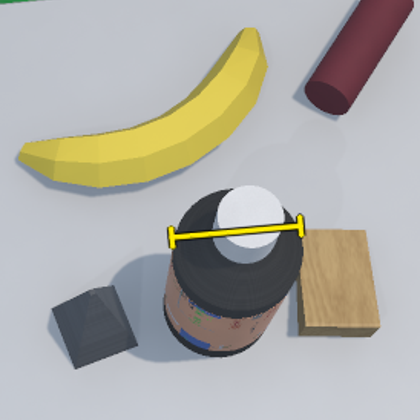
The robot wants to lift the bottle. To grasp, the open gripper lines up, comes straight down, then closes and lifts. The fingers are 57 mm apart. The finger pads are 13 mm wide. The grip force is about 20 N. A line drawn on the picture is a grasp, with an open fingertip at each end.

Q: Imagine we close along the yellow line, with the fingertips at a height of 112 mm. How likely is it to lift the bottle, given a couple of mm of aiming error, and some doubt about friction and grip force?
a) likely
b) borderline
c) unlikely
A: a
